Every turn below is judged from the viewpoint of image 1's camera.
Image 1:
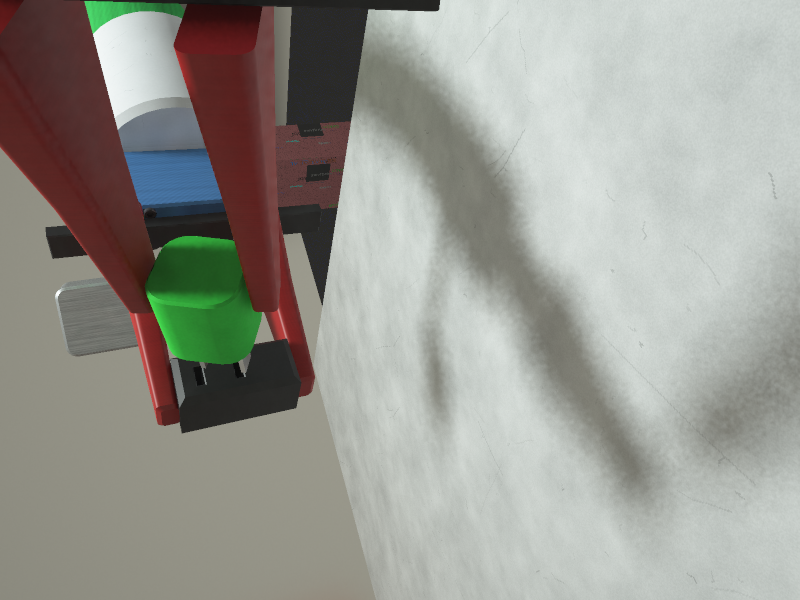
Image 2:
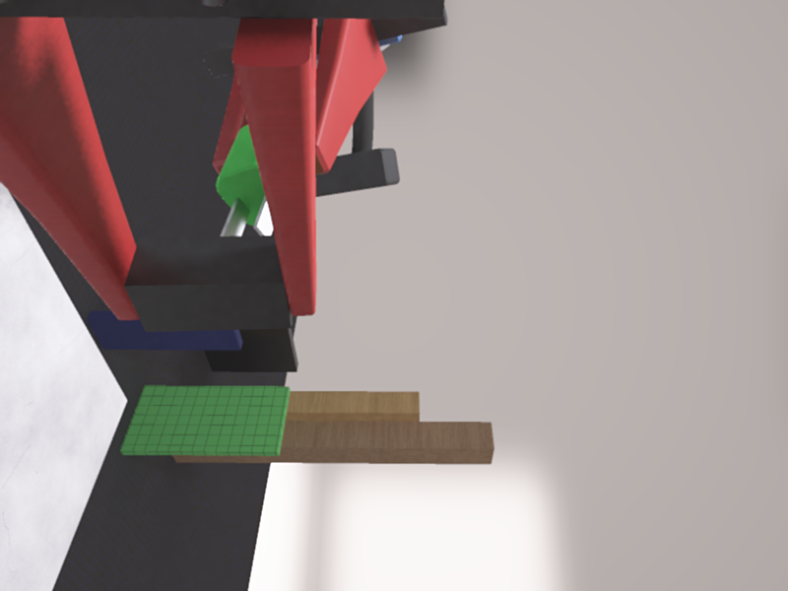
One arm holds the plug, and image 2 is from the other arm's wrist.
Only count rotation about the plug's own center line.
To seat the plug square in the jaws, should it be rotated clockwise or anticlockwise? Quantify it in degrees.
Anticlockwise, 9 degrees
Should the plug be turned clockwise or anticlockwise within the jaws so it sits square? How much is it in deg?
Anticlockwise, 9 degrees
